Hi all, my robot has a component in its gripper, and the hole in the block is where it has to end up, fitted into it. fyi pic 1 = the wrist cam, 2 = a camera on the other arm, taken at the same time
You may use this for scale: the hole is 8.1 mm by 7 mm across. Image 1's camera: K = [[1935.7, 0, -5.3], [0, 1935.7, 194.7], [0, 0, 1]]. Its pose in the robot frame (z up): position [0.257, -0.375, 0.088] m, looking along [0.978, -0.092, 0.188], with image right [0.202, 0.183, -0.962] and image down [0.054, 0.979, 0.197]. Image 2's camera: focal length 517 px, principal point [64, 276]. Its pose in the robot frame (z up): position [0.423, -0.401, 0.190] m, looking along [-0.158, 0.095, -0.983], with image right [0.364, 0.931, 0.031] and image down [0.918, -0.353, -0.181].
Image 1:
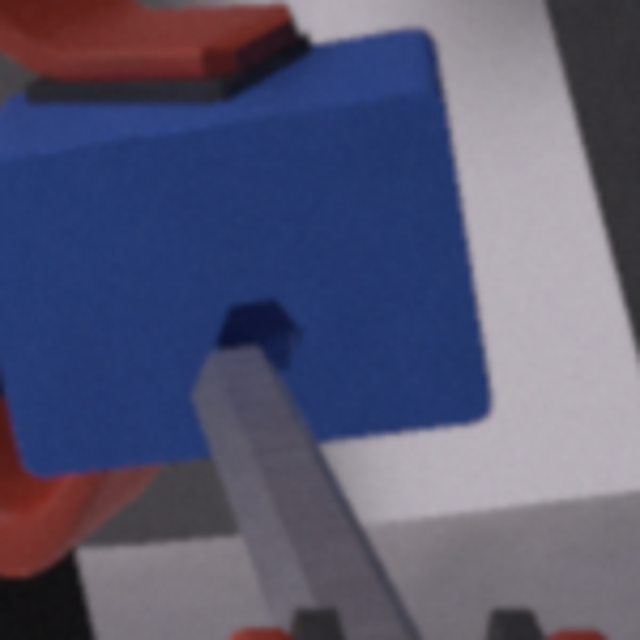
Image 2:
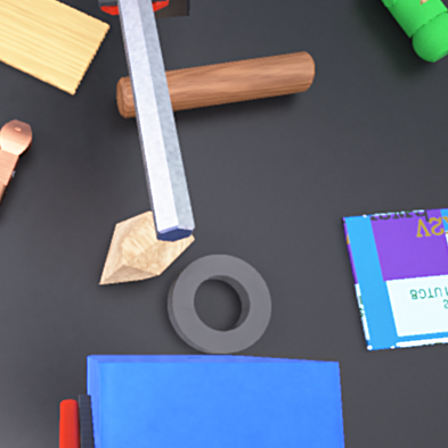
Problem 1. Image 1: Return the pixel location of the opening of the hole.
[259, 338]

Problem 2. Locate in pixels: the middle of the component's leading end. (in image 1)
[237, 387]

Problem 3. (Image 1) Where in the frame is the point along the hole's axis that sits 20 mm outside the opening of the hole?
[248, 434]

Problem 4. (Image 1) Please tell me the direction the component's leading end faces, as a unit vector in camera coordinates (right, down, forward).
[0.00, -0.19, 0.98]

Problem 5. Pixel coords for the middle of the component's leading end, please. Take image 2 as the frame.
[175, 235]

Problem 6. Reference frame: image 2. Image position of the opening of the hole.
[207, 357]

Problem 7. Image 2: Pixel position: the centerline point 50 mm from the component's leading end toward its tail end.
[136, 18]

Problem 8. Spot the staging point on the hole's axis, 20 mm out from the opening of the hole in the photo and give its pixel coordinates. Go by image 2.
[203, 244]

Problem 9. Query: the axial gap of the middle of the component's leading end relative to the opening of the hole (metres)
0.0217 m

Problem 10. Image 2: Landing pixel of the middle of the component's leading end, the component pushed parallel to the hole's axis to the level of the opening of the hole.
[179, 357]

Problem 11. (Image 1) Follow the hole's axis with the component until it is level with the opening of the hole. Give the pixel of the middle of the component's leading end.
[250, 287]

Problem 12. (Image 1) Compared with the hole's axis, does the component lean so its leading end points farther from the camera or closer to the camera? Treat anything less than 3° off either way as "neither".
farther

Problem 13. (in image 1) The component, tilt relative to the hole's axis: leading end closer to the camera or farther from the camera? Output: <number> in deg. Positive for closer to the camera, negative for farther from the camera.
-8.5

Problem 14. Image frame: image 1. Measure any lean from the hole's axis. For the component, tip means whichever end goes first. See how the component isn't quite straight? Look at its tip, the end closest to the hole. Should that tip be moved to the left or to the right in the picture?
Right

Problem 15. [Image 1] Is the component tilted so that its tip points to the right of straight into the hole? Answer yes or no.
no

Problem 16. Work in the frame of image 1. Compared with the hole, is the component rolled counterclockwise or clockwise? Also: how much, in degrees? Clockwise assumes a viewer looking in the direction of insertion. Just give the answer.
clockwise, 3.3°

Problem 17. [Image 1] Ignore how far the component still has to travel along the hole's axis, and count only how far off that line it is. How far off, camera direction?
4.7 mm too close to the camera.

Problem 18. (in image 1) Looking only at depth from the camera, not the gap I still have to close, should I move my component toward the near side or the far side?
Toward the far side.

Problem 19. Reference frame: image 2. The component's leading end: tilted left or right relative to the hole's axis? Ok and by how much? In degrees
right, 7.9°

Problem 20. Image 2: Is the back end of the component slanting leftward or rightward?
It slants leftward.
